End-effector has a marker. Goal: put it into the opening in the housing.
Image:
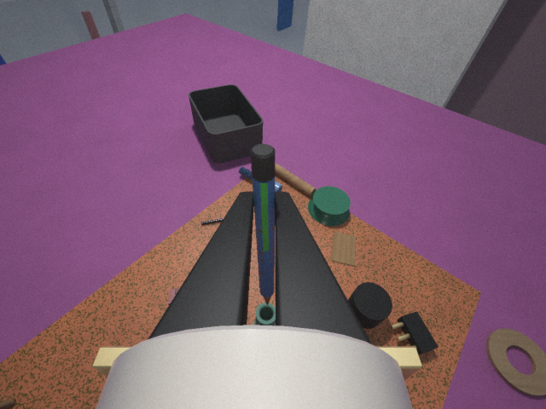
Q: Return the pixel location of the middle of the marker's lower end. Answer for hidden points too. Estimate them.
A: (267, 304)
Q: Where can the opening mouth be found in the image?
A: (266, 313)
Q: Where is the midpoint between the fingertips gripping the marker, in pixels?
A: (264, 194)
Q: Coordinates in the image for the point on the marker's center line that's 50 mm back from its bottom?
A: (266, 271)
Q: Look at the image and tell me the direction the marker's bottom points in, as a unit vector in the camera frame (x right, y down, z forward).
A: [0.00, 0.71, 0.70]
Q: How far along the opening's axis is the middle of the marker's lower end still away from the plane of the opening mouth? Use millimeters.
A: Can't tell exactly from this far: about 20 to 47 mm. A closer look would settle it.
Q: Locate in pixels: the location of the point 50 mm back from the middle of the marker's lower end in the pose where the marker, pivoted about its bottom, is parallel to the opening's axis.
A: (270, 278)
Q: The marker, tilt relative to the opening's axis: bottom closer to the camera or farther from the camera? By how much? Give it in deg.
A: closer, 6°
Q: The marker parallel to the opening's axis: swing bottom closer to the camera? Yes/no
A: no
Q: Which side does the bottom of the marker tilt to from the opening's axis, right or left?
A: right
